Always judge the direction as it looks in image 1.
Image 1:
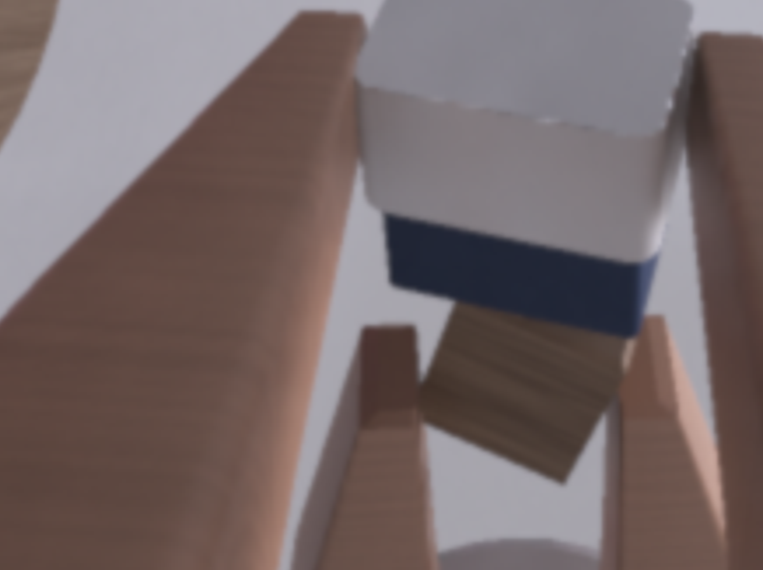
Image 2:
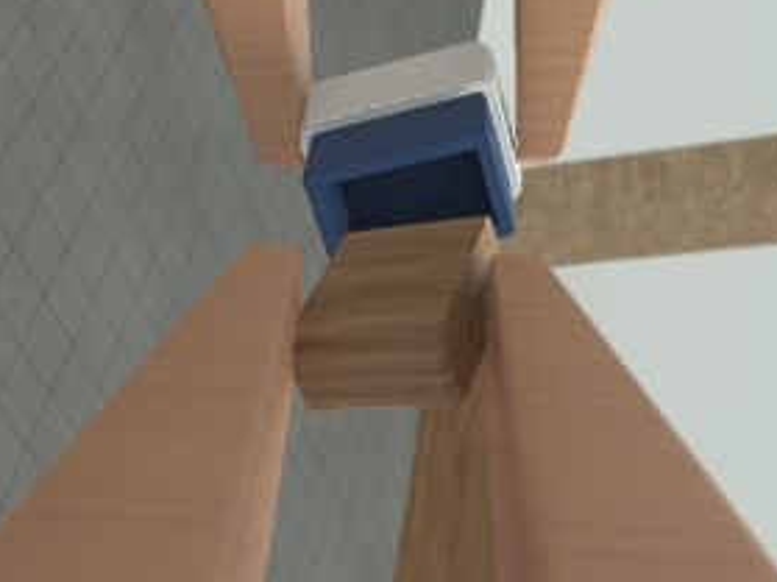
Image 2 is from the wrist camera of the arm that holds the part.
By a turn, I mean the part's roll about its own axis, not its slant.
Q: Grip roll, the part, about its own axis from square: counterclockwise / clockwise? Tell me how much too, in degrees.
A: clockwise, 20.2 degrees

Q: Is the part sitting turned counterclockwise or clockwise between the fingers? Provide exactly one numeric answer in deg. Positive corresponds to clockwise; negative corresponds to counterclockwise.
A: +20.2
